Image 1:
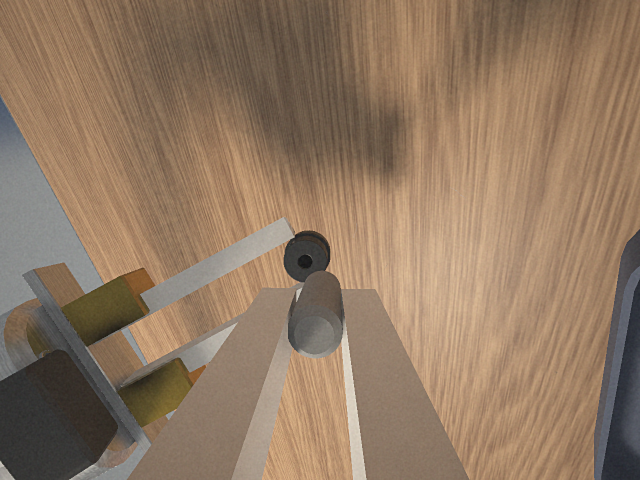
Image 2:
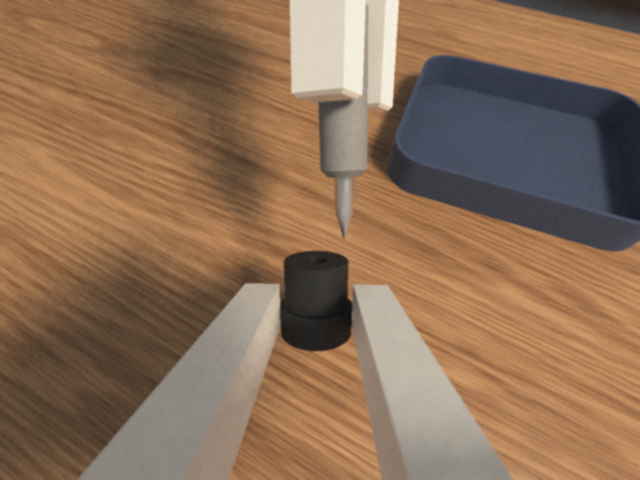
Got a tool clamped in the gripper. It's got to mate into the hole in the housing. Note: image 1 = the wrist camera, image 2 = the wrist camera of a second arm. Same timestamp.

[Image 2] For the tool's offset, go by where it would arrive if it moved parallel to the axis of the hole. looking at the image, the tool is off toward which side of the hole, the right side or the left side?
the right side

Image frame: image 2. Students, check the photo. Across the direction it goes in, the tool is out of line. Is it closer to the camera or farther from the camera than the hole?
Farther

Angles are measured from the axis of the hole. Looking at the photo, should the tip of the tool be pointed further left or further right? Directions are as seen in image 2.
It should be pointed further left.
